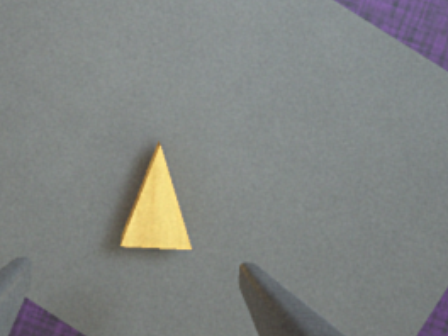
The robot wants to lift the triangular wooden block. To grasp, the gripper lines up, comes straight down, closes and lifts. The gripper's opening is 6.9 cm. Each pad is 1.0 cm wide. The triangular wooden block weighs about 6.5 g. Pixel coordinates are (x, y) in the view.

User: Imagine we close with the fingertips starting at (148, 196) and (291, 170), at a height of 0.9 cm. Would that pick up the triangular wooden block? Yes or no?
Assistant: No
